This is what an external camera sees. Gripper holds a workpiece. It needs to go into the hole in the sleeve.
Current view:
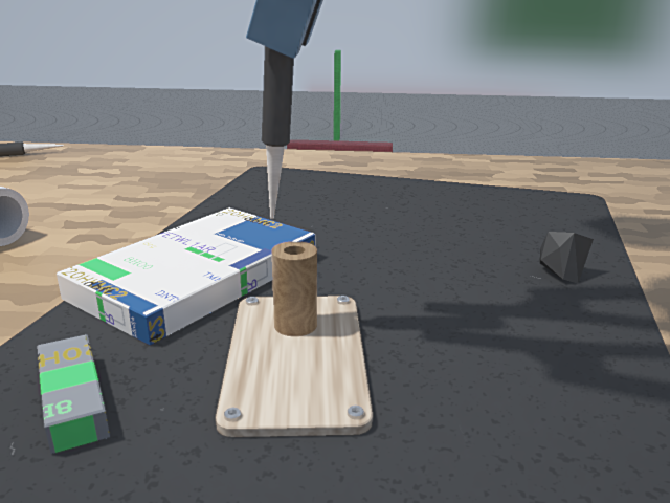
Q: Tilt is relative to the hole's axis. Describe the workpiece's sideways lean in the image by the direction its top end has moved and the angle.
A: Right, 4°

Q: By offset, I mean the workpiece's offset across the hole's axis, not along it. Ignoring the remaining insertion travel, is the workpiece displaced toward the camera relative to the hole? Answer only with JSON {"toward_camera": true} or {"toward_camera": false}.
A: {"toward_camera": false}

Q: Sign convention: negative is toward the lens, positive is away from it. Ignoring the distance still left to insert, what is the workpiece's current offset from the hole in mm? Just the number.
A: 9.0

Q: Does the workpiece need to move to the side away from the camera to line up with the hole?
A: No

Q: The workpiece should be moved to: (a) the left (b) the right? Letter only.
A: b

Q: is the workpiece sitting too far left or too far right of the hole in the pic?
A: too far left
